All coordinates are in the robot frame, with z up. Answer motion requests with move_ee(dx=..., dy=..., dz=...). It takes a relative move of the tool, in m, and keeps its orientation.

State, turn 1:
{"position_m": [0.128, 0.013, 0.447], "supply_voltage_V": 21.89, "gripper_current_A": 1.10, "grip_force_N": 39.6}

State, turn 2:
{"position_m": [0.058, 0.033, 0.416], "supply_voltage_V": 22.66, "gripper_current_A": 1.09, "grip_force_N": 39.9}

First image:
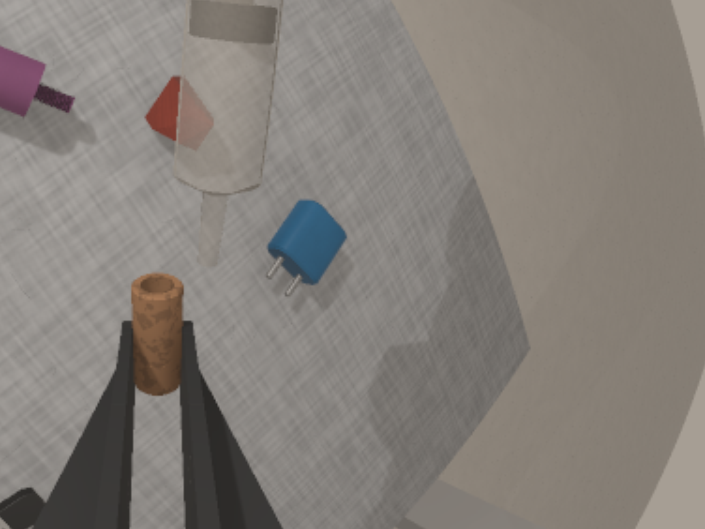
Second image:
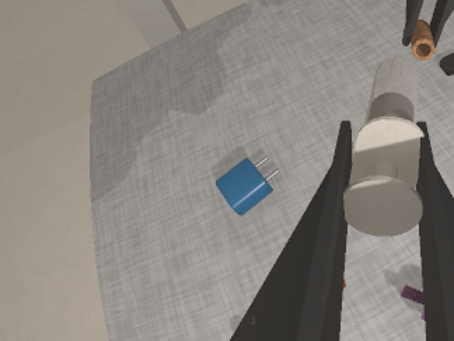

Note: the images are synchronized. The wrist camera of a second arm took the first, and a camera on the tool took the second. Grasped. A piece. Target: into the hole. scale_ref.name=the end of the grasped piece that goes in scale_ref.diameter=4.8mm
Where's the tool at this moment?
[0.058, 0.033, 0.416]
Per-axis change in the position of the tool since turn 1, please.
[-0.070, 0.020, -0.031]
